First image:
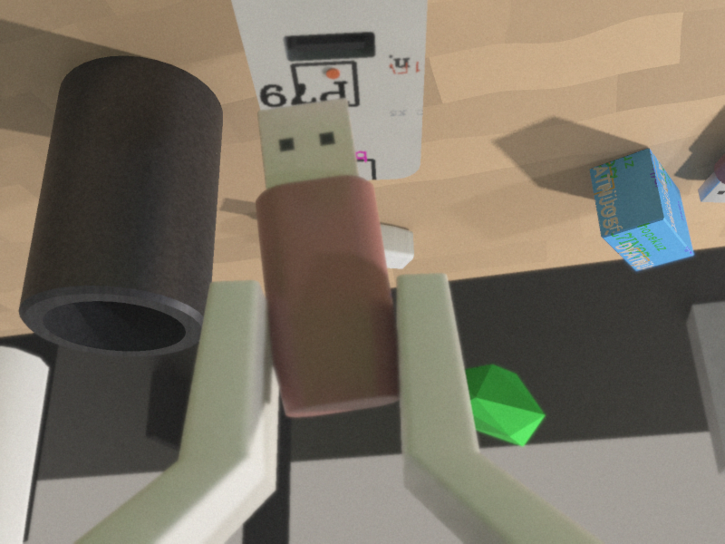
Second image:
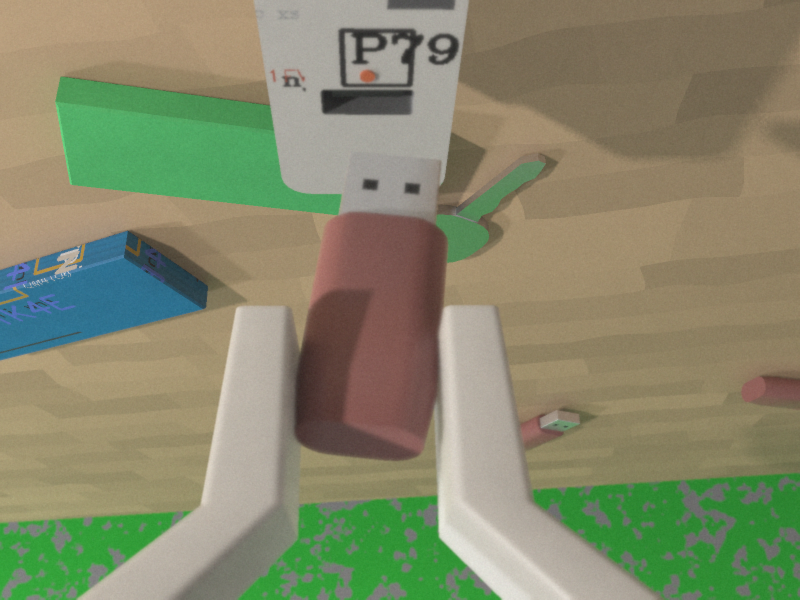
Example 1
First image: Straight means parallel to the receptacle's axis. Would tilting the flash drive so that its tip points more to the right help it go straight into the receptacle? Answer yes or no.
yes
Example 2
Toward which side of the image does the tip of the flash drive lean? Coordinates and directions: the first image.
Left
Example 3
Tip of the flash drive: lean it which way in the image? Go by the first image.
Right
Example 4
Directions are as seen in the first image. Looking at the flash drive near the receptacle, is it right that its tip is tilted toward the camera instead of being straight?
Yes
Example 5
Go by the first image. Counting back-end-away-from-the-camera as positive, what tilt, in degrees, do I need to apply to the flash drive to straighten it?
-7 degrees
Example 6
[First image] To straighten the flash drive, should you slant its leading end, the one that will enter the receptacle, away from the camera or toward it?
away
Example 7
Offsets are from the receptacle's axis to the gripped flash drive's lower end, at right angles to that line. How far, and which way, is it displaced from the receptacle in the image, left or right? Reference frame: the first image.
4 mm left
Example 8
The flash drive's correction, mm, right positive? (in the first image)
4 mm
